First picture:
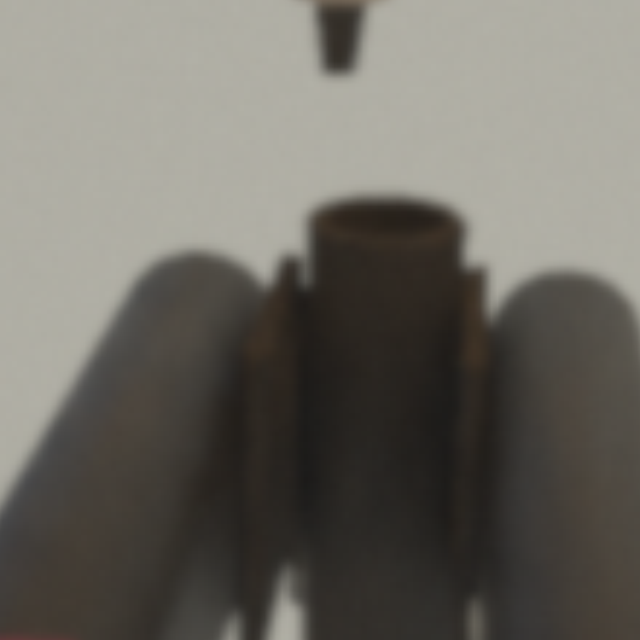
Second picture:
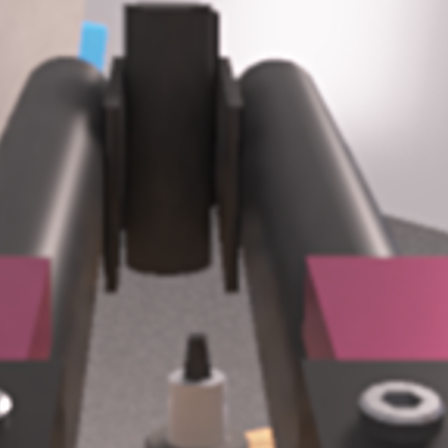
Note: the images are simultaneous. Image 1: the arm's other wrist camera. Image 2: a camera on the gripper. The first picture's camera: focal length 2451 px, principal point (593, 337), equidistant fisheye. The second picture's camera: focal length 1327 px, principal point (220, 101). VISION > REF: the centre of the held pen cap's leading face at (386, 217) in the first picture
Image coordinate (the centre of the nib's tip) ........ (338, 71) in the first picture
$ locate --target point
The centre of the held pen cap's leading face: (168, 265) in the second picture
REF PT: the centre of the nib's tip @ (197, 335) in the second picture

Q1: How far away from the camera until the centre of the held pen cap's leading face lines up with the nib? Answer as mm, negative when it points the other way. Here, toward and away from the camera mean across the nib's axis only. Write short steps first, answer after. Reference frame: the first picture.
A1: The first picture: leading end at (386, 217), nib at (338, 71)
The second picture: leading end at (168, 265), nib at (197, 335)
Let g be the gap along the axis, d the offset away from the first picture's camera, and s the offset to the right in the first picture
s ≈ 3.9 mm
In the first picture it looks 10.9 mm out along the axis: 0.97 g - 0.26 d = 10.9
In the second picture it looks 9.6 mm out along the axis: 0.95 g + 0.3 d + 0.01 s = 9.6
Solving: g = 10.7 mm, d = -2.0 mm
=> 2.0

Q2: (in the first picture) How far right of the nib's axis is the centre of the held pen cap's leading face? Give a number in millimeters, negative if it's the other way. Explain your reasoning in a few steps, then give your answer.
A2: Leading end at (386, 217), nib at (338, 71)
Gap along the axis ≈ 10.7 mm
Pushed straight on, it lands at (390, 79)
Its miss has a component of 52.5 px right
Scale that way ≈ 13.53 px/mm
Offset = 52.5 / 13.53 = 3.9 mm
=> 3.9
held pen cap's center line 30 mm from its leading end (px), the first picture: (377, 578)
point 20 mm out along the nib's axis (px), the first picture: (333, 323)
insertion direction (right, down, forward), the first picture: [0.05, -0.93, -0.36]
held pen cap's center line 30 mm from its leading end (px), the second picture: (167, 48)
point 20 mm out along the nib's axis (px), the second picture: (196, 196)
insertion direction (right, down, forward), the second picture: [0.00, 0.99, 0.13]
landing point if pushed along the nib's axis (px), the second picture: (168, 340)

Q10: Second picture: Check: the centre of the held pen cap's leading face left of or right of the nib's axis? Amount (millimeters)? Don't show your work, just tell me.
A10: left, 4.0 mm

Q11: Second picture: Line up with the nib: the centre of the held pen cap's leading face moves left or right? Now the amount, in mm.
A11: right, 4.0 mm
